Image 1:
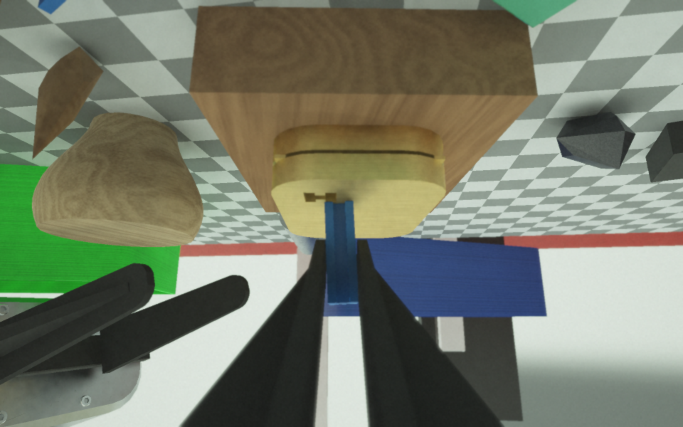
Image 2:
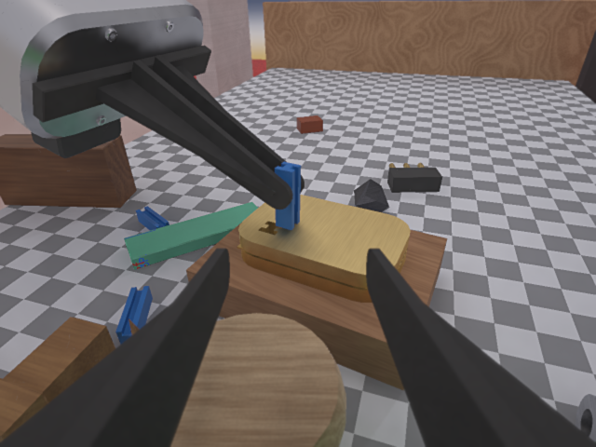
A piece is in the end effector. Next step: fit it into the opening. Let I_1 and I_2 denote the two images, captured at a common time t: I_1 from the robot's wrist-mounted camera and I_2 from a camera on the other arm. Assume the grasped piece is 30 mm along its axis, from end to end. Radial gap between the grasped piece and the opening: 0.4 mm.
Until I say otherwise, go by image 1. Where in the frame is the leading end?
[338, 204]

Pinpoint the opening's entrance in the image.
[320, 197]

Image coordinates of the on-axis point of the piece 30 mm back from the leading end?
[343, 303]

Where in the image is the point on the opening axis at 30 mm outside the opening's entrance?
[318, 300]

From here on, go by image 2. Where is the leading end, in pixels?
[287, 224]

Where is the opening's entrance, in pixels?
[271, 227]

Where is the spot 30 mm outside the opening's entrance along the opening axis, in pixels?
[267, 170]

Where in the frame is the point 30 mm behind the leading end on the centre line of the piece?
[287, 166]

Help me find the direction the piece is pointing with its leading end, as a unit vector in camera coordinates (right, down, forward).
[-0.02, 0.86, 0.51]

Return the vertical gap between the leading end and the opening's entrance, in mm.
0.4 mm

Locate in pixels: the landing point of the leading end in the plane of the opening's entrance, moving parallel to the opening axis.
[287, 225]

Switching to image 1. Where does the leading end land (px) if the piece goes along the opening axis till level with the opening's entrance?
[338, 203]

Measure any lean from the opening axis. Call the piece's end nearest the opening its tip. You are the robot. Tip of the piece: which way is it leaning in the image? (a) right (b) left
b

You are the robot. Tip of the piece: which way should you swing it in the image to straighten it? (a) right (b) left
a

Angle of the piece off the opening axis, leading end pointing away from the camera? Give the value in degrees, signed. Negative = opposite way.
-0.9

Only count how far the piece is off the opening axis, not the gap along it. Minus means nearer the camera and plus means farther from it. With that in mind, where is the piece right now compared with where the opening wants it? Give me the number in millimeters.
+5.9 mm

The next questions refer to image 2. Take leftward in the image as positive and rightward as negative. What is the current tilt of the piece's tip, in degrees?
2.1°

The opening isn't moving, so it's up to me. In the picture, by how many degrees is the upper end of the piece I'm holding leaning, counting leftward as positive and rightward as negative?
-2.1°
